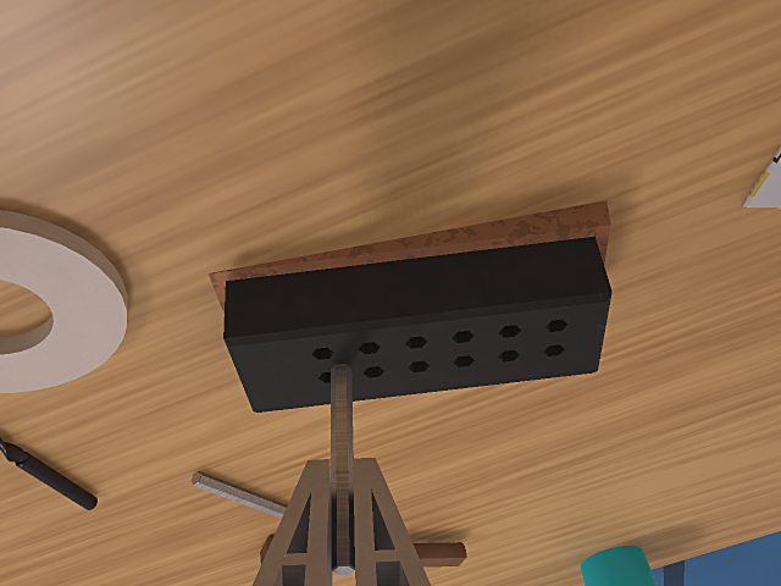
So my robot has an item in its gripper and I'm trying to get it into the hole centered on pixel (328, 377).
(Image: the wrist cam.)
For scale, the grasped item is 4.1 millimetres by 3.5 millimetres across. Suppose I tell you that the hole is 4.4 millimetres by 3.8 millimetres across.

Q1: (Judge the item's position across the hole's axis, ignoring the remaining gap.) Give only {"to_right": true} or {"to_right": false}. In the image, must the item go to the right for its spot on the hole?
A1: {"to_right": false}
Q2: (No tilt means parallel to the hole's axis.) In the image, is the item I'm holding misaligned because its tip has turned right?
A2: Yes
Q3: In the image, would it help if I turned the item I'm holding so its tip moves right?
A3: No
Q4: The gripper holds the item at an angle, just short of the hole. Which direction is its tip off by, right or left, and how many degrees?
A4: Right, 2 degrees
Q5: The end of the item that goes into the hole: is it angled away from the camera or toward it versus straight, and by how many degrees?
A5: Away from the camera, 4°
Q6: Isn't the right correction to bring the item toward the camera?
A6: No
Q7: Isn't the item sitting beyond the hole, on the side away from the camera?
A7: No
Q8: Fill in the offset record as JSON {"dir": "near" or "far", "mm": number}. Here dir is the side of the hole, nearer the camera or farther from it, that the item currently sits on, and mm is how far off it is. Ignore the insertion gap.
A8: {"dir": "near", "mm": 5}
